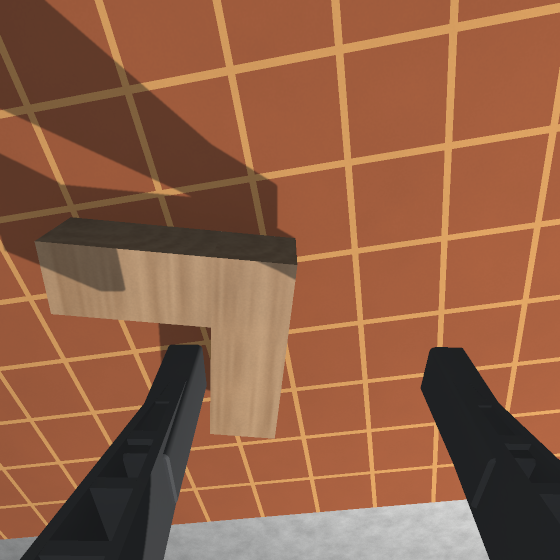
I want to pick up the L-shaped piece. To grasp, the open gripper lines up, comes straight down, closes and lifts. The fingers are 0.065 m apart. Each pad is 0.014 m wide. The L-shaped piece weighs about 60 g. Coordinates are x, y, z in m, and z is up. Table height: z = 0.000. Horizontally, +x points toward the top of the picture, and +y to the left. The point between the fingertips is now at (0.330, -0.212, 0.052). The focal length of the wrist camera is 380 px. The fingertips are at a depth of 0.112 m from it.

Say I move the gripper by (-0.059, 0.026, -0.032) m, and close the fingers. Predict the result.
It's held firmly, and lifts cleanly.
